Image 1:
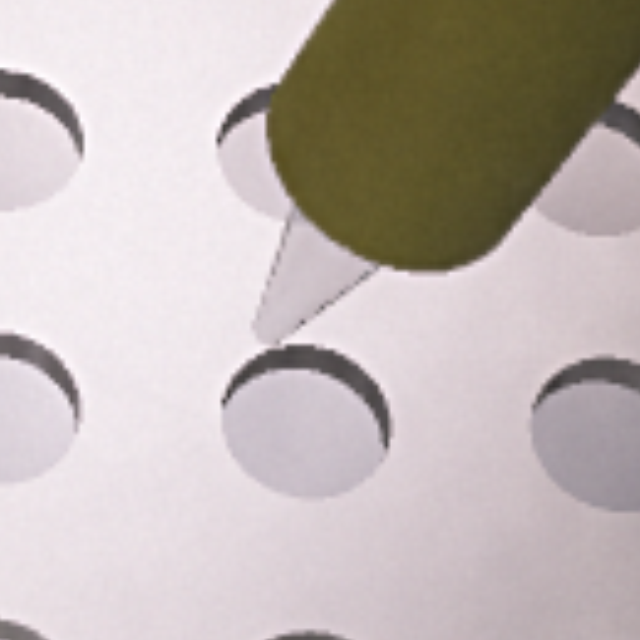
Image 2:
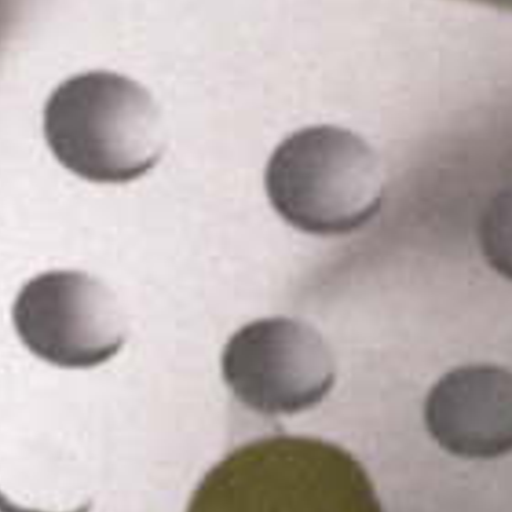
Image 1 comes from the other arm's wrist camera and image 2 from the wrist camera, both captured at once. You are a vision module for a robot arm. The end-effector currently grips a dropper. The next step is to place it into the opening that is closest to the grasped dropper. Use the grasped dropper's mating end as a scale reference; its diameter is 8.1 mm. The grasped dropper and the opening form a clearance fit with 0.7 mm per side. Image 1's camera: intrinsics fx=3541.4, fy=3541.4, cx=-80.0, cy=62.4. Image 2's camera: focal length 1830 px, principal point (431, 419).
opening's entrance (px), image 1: (305, 420)
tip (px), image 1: (266, 333)
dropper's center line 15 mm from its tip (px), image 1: (370, 187)
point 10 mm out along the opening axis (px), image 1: (329, 339)
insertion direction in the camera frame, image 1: [-0.03, 0.52, 0.85]
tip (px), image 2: (238, 388)
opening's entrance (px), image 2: (278, 366)
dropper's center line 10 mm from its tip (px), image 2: (260, 456)
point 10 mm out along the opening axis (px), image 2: (268, 432)
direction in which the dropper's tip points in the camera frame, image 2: [-0.25, -0.52, 0.82]
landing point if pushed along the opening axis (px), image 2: (246, 342)
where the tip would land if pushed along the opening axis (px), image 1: (251, 392)

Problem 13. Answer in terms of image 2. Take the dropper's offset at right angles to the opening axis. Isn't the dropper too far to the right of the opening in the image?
No

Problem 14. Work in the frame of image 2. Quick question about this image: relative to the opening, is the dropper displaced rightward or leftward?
It's displaced leftward.

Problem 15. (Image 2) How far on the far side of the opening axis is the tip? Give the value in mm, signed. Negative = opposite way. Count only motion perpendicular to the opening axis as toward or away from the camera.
-1.8

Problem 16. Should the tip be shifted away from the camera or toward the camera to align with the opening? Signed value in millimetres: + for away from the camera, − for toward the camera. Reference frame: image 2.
1.8

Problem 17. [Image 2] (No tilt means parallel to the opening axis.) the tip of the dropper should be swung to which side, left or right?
right

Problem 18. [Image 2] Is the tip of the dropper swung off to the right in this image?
No.

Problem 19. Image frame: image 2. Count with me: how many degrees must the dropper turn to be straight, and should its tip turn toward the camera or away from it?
3 degrees, toward the camera.

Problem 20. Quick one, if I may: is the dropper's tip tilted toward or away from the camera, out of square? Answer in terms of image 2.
Away
